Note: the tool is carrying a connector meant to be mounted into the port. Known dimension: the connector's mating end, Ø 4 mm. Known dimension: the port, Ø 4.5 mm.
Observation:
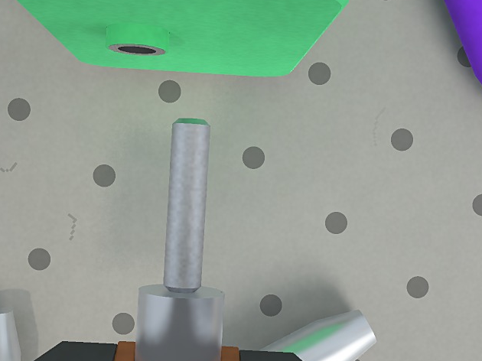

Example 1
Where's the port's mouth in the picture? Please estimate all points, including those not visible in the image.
[137, 49]

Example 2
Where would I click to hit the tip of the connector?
[191, 119]

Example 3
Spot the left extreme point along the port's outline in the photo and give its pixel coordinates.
[117, 48]

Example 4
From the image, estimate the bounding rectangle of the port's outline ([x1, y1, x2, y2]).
[117, 45, 156, 53]

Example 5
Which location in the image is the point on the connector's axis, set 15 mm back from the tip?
[183, 262]

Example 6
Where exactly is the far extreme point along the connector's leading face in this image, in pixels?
[191, 120]

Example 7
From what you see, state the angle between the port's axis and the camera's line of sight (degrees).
80

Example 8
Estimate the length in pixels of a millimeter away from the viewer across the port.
1.6

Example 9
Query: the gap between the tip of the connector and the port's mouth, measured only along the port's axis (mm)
8.6

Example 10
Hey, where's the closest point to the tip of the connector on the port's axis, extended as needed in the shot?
[133, 123]

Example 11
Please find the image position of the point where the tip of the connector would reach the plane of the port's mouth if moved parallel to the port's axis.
[196, 35]

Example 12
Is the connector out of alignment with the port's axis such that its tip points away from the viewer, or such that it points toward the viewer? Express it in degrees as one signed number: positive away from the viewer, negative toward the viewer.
0

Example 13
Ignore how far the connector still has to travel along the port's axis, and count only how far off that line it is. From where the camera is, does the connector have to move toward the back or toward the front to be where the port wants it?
back

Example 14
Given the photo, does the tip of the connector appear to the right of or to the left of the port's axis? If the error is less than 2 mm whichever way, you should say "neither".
right

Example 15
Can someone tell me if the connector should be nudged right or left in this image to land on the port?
It should be nudged left.
